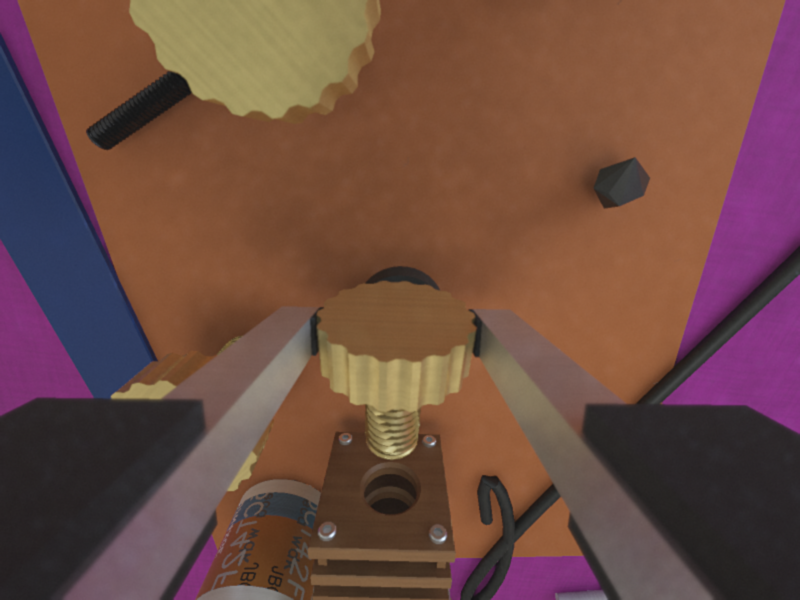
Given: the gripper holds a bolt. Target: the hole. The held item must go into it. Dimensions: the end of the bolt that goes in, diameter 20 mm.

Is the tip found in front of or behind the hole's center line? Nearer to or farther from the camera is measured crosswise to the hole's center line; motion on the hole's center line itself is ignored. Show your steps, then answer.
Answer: Tip at [391, 438], hole at [390, 486]
Gap along the axis ≈ 22.1 mm
Pushed straight in, it lands at [390, 480]
Its miss has a component of 5.8 px away from the viewer
Scale that way ≈ 2.19 px/mm
Offset = 5.8 / 2.19 = 2.6 mm
=> behind
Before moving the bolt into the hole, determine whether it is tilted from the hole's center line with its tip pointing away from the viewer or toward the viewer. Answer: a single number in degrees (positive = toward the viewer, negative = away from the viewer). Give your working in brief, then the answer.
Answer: Tip at [391, 438]
50 mm back along its center line: [396, 324]
If it were straight, that would be at [395, 318]
The difference has a component of 6.1 px toward the viewer
At about 1.4 px/mm, that's 6.1 / 1.4 = 4.4 mm
Its rear end leans asin(4.4 / 50) = 5° that way, so its tip points away from the viewer
=> -5
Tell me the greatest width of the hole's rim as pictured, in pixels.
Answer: 54
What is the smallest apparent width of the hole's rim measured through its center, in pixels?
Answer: 47
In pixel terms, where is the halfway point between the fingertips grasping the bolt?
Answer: [396, 324]
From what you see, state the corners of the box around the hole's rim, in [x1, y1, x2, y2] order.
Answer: [363, 464, 417, 511]
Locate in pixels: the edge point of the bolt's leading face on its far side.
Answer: [392, 419]
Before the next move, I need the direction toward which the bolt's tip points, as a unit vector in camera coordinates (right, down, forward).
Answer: [-0.04, 0.88, 0.46]
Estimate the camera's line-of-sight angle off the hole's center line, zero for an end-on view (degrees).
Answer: 39
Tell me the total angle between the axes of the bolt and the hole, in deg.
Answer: 5
